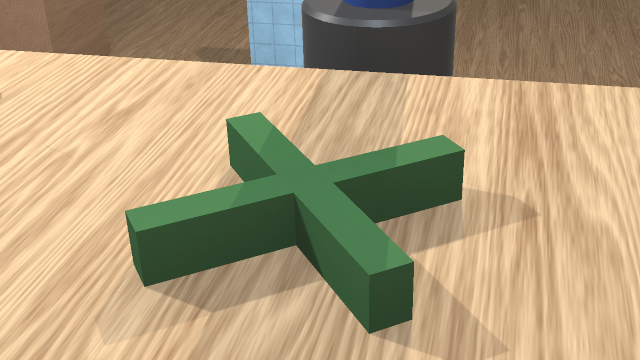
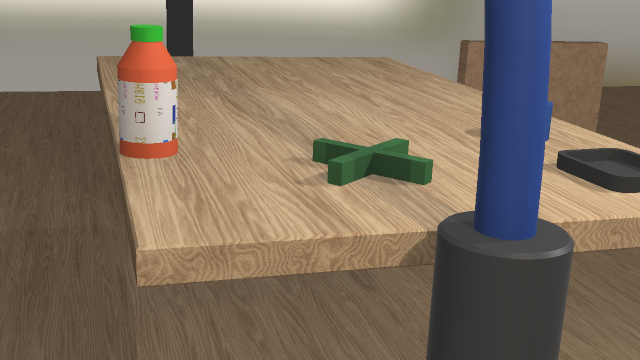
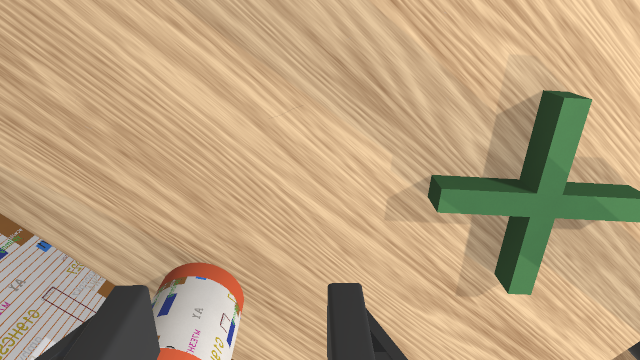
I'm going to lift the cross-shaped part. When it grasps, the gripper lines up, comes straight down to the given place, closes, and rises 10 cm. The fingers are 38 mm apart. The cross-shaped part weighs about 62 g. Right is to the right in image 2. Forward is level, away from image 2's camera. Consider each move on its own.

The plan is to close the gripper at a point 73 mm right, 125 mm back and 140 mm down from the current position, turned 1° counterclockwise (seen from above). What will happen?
A finger hits the cross-shaped part on the way in.

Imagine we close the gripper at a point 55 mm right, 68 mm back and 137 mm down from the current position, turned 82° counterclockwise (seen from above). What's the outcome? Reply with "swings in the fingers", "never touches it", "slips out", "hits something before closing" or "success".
success

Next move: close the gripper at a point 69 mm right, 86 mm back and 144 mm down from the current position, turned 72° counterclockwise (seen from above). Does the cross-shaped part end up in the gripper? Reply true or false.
true

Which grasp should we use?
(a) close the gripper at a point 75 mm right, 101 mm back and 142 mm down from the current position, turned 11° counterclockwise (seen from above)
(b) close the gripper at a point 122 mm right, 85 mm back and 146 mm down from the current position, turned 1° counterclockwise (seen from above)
(b)

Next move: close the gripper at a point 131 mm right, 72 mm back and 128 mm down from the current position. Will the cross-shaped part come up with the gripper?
No.
